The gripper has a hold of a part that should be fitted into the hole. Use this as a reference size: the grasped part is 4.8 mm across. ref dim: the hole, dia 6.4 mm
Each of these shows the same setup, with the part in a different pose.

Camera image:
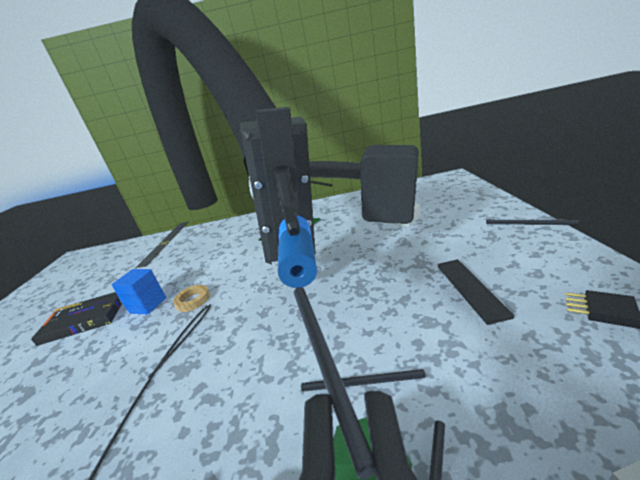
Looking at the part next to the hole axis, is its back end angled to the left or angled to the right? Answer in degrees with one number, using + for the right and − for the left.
10

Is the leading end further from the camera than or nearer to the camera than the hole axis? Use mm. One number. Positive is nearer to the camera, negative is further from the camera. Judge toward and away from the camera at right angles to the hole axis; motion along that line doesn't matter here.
3.7

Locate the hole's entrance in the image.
(297, 271)

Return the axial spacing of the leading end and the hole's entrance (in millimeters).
21.1 mm

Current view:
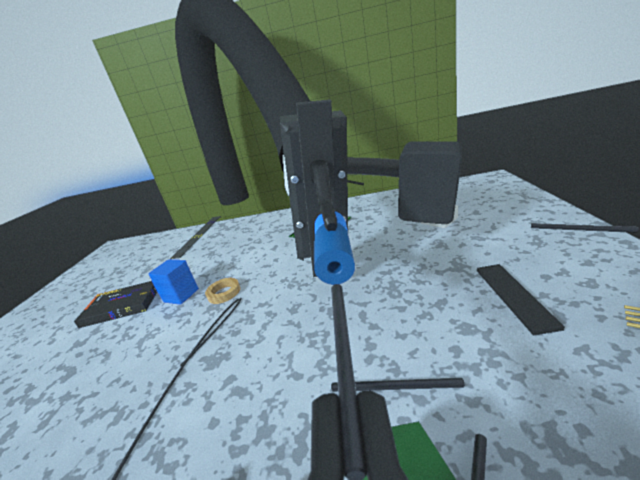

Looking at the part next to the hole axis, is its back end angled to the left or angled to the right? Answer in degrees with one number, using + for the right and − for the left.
0

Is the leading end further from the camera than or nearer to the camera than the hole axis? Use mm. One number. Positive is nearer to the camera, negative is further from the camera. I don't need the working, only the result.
0.0

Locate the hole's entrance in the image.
(334, 267)

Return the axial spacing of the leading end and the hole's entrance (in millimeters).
16.1 mm

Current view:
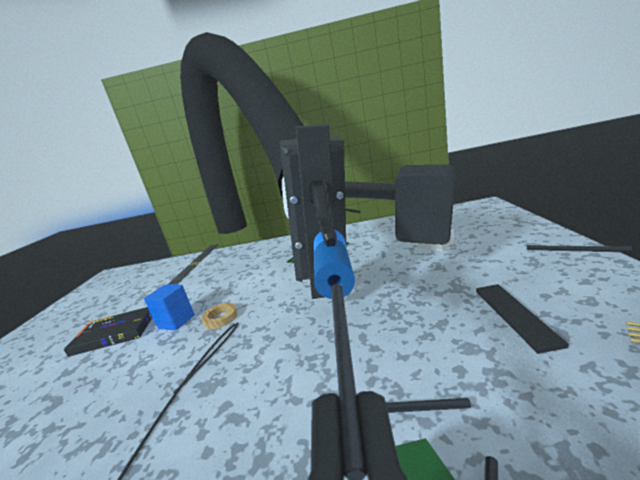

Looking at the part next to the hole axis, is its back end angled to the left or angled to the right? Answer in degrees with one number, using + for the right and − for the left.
-2

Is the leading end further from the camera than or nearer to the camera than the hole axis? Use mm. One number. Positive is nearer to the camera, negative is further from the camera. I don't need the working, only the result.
4.0

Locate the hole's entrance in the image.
(334, 281)

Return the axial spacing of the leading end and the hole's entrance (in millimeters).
13.7 mm

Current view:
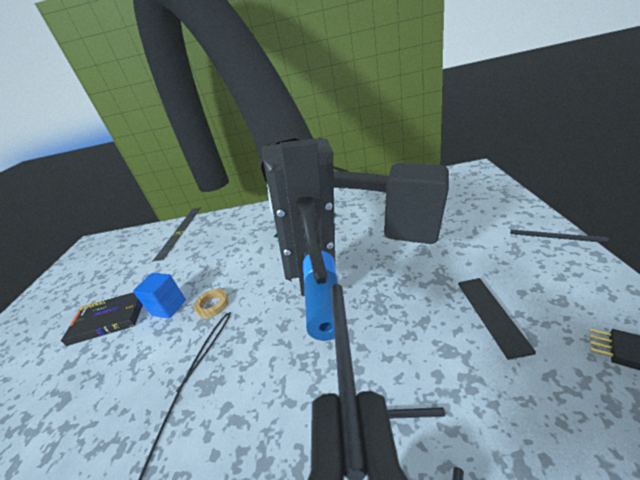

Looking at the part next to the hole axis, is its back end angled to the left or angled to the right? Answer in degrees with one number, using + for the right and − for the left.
-3

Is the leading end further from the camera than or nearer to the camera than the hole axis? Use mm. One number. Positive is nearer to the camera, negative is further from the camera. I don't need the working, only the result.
27.4

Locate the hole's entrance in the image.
(326, 327)

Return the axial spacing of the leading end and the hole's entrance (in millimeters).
3.8 mm

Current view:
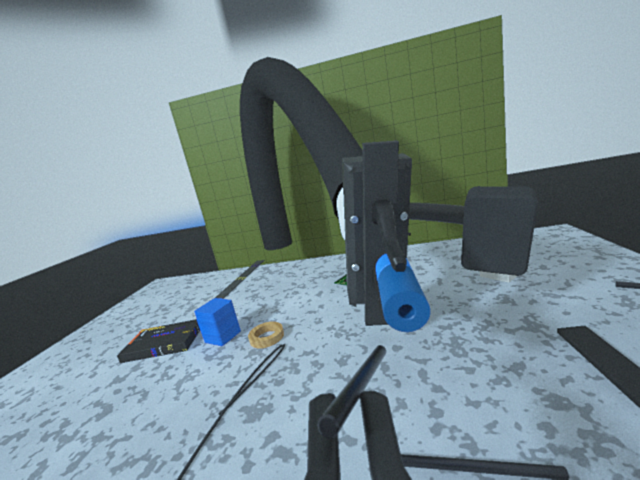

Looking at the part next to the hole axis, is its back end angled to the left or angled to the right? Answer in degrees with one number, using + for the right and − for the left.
-9

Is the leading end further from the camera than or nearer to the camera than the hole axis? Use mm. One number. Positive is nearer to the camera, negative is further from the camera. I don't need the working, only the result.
-14.3

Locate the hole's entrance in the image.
(406, 312)

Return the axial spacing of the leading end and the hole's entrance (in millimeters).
2.5 mm

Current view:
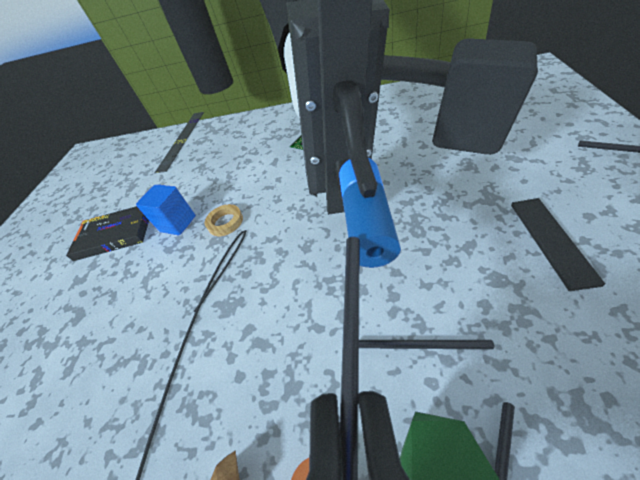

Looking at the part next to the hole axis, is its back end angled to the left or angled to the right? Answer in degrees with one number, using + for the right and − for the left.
-9

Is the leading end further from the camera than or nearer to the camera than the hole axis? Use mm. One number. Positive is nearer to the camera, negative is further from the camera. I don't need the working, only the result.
10.3

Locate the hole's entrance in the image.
(375, 252)

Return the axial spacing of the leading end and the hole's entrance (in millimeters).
0.5 mm

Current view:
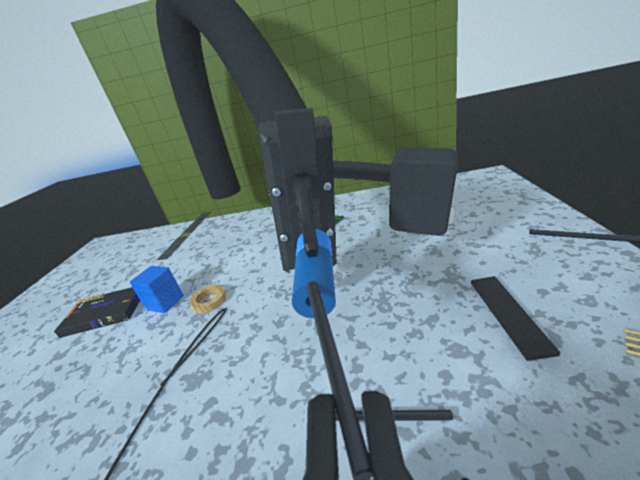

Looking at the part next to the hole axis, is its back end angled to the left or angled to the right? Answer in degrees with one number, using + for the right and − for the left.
10

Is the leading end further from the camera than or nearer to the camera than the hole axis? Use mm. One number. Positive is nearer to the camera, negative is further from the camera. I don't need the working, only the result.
8.9

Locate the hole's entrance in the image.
(313, 301)

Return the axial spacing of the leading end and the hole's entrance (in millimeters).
0.5 mm

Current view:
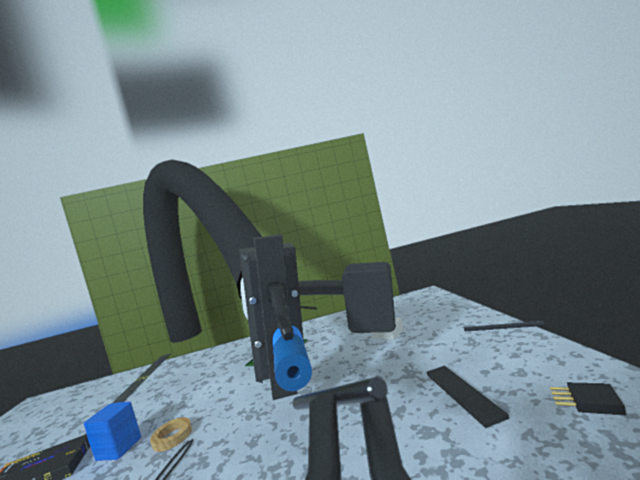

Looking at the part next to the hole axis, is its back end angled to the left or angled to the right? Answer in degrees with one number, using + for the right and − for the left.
15

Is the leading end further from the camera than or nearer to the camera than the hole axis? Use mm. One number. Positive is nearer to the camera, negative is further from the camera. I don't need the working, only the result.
1.9

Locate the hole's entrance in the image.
(293, 372)

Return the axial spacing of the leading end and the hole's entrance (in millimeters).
30.8 mm
